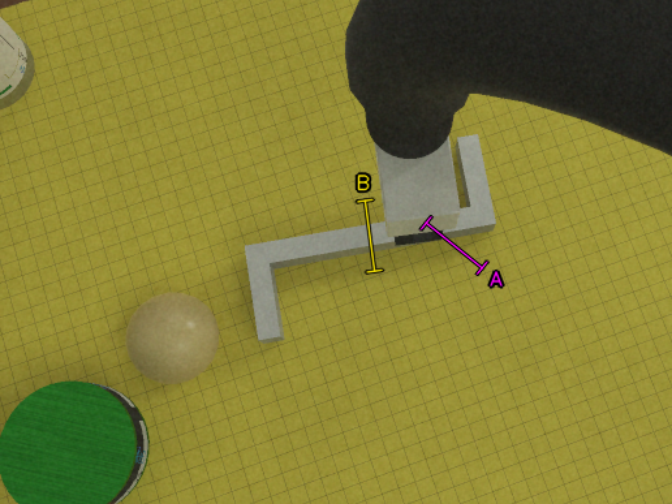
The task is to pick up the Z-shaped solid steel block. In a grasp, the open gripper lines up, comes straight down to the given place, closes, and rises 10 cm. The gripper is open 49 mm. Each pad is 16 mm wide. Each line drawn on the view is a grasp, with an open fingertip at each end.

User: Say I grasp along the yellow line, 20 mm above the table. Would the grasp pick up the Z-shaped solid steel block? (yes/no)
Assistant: yes
